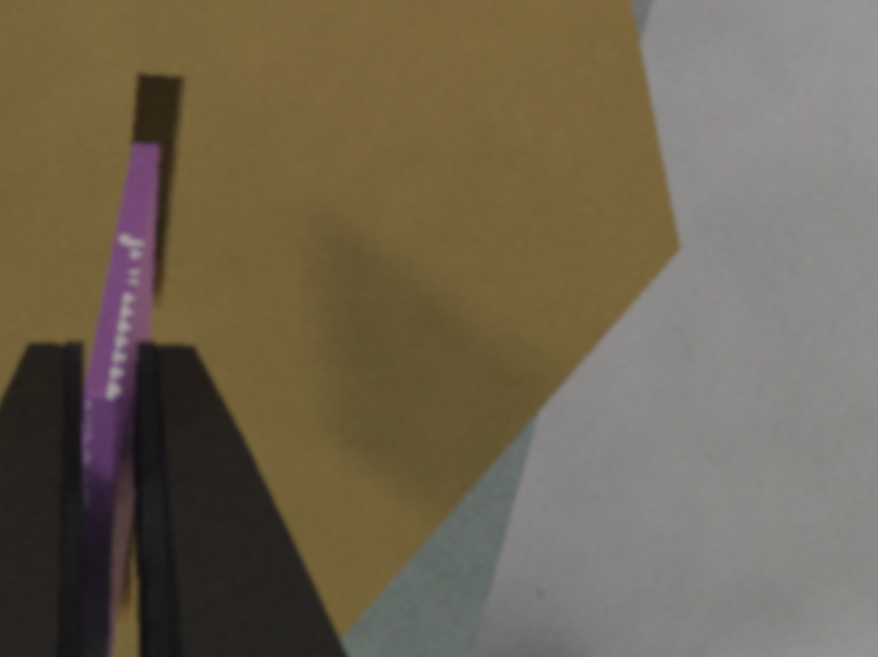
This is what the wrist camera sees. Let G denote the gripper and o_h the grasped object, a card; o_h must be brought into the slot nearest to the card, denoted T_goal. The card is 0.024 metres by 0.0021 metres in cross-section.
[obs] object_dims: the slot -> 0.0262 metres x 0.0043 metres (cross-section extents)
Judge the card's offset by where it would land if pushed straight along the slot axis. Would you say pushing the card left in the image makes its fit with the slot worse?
Yes
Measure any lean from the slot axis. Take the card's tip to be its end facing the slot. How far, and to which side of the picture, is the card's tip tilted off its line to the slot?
4° to the right
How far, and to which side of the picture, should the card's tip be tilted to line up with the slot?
4° to the left
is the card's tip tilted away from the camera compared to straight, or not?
yes
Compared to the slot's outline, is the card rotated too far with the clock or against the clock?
against
